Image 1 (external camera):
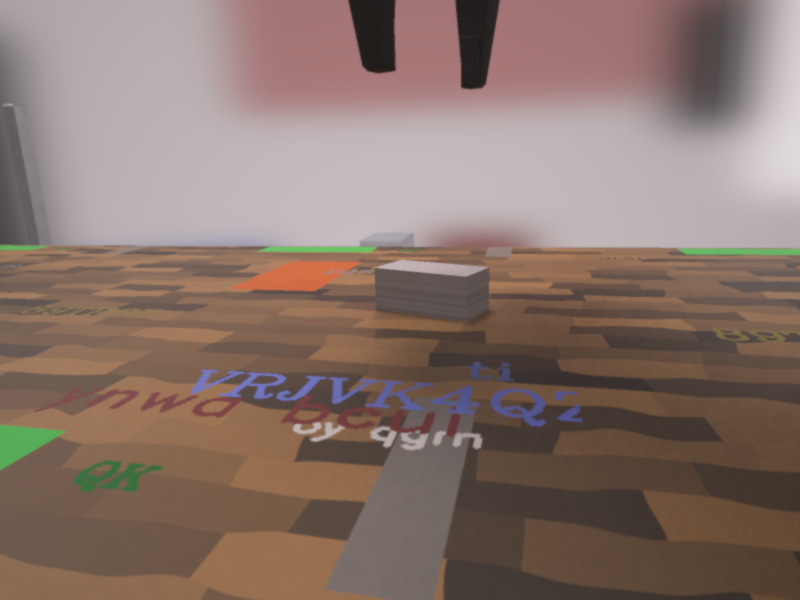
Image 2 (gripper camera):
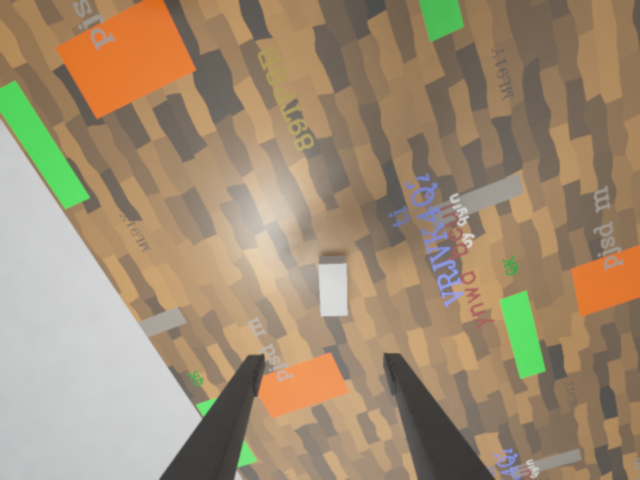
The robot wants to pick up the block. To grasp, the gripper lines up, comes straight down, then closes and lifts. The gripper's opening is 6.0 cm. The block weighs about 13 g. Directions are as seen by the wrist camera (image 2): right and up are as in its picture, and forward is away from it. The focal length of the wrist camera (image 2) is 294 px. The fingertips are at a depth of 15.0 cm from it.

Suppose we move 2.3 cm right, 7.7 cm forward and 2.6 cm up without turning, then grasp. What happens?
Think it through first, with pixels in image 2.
Open fingertips: (313, 285) and (391, 284)
Their height above the table: 0.8 cm
Way in: clear.
The fingers overlap it by 1.0 cm from their tips.
Width at the pads: 1.9 cm
Once gripped, the pads press on it head-on.
Weight: about 13 g
Center of mass: (332, 285), 0.1 cm horizontally from the middle of where it's gripped
The pads can hold that.
Answer: It's held firmly, and lifts cleanly.

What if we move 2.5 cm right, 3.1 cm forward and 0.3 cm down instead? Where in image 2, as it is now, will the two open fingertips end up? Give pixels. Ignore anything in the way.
(314, 344) and (412, 343)

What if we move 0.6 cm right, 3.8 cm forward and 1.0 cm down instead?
(285, 351) and (378, 350)

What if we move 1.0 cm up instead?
(265, 340) and (382, 338)

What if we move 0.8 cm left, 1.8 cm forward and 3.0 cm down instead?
(257, 399) and (362, 398)

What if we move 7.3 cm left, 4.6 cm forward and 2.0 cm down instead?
(168, 362) and (258, 361)

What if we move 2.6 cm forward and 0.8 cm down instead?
(273, 355) and (373, 354)
